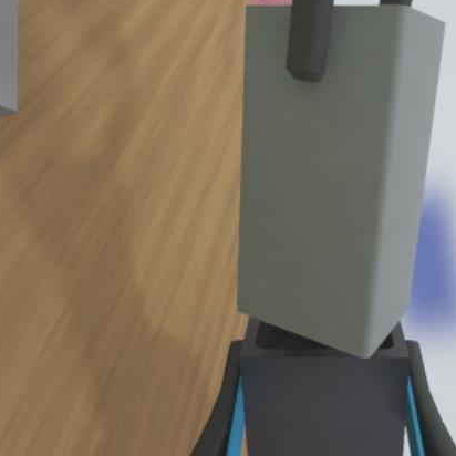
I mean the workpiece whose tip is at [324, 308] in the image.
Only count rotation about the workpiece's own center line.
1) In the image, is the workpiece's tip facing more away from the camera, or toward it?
away
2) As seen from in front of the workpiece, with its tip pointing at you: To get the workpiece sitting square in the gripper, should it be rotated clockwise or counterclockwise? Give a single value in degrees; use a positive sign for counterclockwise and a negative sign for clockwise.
4
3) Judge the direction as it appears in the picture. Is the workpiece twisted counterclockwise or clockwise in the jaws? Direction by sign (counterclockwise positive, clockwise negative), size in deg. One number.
4
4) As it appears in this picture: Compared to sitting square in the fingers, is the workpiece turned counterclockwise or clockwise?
counterclockwise
